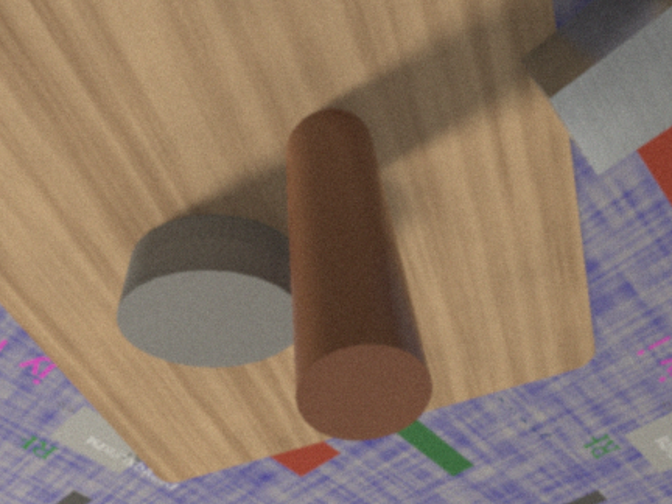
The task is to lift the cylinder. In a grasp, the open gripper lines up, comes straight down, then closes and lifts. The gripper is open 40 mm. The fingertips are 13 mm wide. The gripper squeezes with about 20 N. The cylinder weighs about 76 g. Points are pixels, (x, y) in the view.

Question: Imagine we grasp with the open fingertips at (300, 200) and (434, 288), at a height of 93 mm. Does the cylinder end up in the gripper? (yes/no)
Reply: no
